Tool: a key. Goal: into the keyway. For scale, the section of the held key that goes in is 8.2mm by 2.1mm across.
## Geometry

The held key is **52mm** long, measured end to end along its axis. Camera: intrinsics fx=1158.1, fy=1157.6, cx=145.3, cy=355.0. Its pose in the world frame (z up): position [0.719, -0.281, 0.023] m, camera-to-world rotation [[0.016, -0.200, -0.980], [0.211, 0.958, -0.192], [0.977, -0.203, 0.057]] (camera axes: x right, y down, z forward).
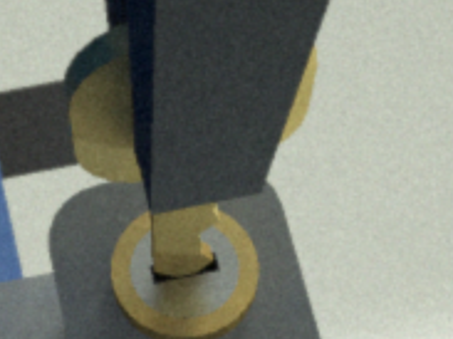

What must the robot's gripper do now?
It's lined up and straight, so slide it straight in.
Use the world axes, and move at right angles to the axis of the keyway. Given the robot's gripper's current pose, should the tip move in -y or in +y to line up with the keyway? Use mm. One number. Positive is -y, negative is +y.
0.0
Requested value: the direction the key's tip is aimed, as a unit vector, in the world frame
[-0.99, 0.16, 0.00]
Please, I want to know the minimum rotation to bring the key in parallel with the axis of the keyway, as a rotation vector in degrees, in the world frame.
[0, 0, 0]
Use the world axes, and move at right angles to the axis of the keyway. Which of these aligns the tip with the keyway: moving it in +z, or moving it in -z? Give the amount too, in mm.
+z, 0.1 mm
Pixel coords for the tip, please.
(184, 267)
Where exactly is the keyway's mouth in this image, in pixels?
(184, 268)
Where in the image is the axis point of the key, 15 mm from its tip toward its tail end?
(186, 214)
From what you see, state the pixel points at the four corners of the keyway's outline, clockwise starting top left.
(149, 265), (215, 252), (220, 270), (153, 284)
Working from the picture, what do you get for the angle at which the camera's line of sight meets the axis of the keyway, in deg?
25°
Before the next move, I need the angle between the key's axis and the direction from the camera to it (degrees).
25°
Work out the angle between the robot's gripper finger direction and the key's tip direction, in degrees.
0°
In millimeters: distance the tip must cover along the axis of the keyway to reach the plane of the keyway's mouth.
0.2 mm
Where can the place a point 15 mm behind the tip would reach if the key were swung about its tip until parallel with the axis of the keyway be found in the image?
(186, 214)
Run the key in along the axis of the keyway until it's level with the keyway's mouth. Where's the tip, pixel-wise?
(184, 268)
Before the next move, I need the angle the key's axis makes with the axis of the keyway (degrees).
0°
